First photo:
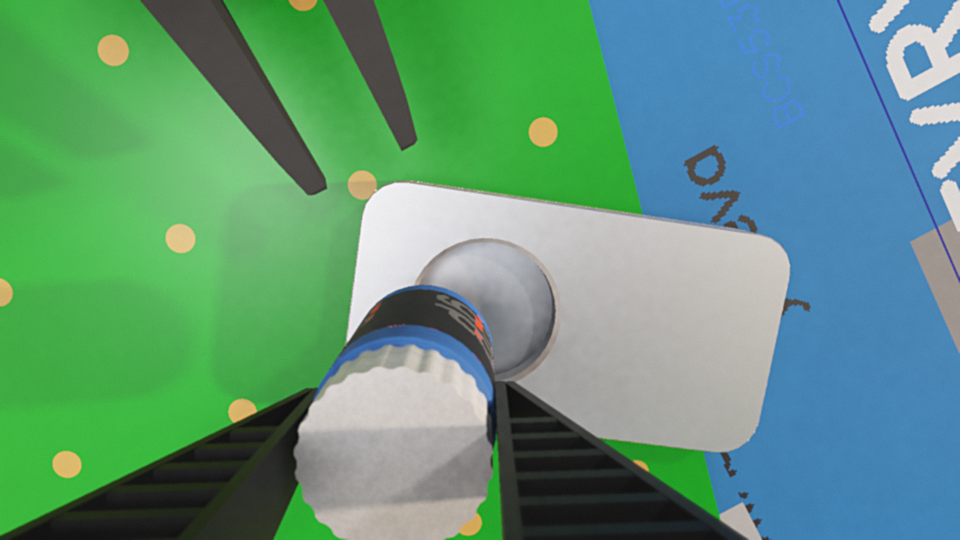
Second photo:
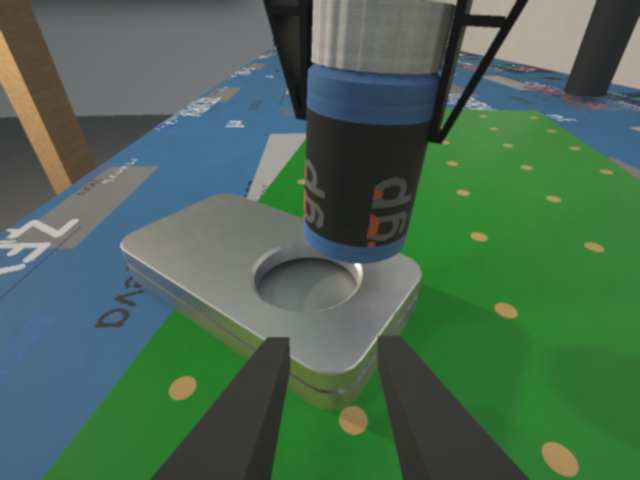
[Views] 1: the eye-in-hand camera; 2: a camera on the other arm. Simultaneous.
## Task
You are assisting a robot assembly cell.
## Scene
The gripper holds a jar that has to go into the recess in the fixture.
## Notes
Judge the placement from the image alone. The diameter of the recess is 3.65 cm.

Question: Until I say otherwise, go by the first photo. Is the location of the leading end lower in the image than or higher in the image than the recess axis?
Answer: Lower
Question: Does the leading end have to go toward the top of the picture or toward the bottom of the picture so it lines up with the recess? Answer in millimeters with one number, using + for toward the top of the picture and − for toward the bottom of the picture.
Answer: 5
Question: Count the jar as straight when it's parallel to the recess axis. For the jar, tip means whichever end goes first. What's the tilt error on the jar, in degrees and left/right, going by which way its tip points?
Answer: 3.3° right
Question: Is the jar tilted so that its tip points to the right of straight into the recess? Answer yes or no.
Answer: yes
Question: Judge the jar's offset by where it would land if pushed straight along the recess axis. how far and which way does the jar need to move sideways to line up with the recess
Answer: 15 mm right
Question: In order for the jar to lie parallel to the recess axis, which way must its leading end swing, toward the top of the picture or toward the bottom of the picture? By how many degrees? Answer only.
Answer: Down, 1.5 degrees
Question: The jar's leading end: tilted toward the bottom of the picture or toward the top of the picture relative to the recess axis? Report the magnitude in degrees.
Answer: Up, 1.5 degrees
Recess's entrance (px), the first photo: x=484, y=314
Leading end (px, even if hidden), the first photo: x=424, y=349
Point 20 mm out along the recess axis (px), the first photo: x=490, y=332
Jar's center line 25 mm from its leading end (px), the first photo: x=415, y=385
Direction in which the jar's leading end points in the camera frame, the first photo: [0.00, -0.17, 0.99]
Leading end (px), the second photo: x=353, y=237
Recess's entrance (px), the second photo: x=306, y=271
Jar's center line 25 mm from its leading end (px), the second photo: x=363, y=161
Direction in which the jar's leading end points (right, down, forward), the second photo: [-0.05, 0.83, 0.55]
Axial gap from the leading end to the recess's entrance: 16 mm
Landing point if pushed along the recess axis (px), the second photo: x=351, y=275
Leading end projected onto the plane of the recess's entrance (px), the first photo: x=425, y=334
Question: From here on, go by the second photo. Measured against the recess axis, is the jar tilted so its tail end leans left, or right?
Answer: Right
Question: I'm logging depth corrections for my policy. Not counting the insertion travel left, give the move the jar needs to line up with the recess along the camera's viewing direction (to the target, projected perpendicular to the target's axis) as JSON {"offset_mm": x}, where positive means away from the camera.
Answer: {"offset_mm": 2}
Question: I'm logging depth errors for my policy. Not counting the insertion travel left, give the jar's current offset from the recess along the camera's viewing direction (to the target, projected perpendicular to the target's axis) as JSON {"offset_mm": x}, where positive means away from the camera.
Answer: {"offset_mm": -2}
